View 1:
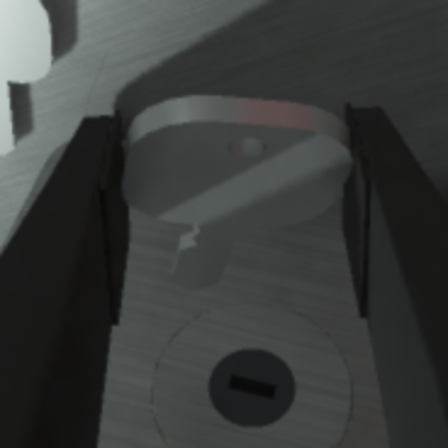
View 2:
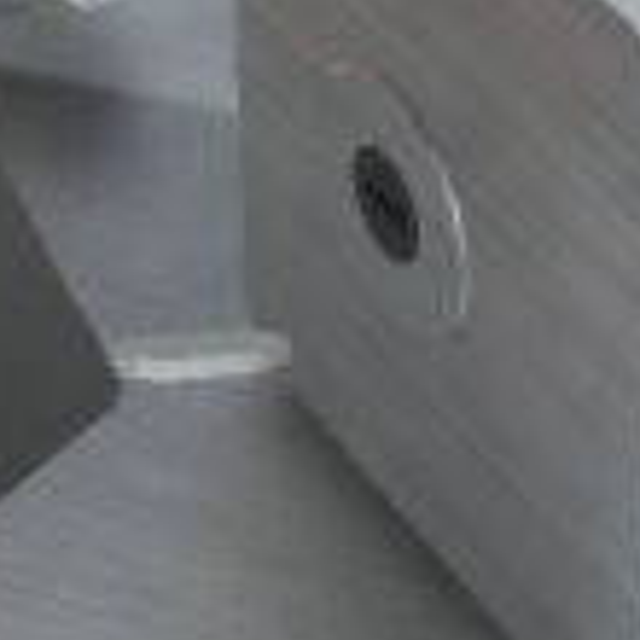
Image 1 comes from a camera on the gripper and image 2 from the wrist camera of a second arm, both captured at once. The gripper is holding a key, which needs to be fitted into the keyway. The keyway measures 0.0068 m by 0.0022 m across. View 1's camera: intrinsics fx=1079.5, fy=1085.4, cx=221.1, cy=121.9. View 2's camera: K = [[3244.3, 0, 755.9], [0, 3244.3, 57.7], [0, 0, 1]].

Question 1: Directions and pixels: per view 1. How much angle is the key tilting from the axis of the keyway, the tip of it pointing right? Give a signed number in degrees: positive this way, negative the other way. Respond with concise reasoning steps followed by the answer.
Tip at (191, 283)
30 mm back along its center line: (228, 182)
If it were straight, that would be at (183, 133)
The difference has a component of 45.1 px right
At about 8.85 px/mm, that's 45.1 / 8.85 = 5.1 mm
Its tail end leans asin(5.1 / 30) = 10° that way, so its tip points left
Answer: -10

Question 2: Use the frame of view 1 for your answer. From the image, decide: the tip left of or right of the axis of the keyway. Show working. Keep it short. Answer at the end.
Tip at (191, 283), keyway at (252, 387)
Gap along the axis ≈ 16.5 mm
Pushed straight in, it lands at (194, 348)
Its miss has a component of 56.9 px left
Scale that way ≈ 6.93 px/mm
Offset = 56.9 / 6.93 = 8.2 mm
Answer: Left

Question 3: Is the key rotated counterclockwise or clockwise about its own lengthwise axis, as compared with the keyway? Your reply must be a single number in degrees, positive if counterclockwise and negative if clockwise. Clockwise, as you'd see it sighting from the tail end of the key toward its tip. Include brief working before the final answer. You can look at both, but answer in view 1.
Across its tip, its midline runs from (184, 282) to (198, 283)
Matched to the keyway, that would run from (184, 281) to (197, 285)
So it's rolled about 17° counterclockwise
Answer: 17

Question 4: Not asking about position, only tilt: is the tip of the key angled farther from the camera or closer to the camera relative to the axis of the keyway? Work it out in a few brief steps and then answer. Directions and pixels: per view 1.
Tip at (191, 283)
30 mm back along its center line: (228, 182)
If it were straight, that would be at (183, 133)
The difference has a component of 43.3 px closer to the camera
At about 6.73 px/mm, that's 43.3 / 6.73 = 6.4 mm
Its tail end leans asin(6.4 / 30) = 12° that way, so its tip points farther from the camera
Answer: Farther

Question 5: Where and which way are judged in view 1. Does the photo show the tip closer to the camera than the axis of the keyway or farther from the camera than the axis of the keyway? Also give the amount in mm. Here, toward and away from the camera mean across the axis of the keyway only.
6.4 mm farther

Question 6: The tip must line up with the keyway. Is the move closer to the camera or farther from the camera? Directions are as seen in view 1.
Closer
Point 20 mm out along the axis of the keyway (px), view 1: (253, 308)
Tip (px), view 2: (286, 347)
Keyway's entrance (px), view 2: (385, 204)
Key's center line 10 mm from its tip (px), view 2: (182, 357)
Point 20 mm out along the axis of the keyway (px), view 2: (202, 272)
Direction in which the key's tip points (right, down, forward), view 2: [0.90, -0.05, 0.44]
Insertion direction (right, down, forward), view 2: [0.81, -0.30, 0.51]
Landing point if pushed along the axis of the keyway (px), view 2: (438, 289)

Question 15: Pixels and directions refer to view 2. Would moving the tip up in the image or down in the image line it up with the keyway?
Up

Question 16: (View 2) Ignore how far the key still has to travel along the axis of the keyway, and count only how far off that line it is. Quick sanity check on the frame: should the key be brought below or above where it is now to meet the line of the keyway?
Above
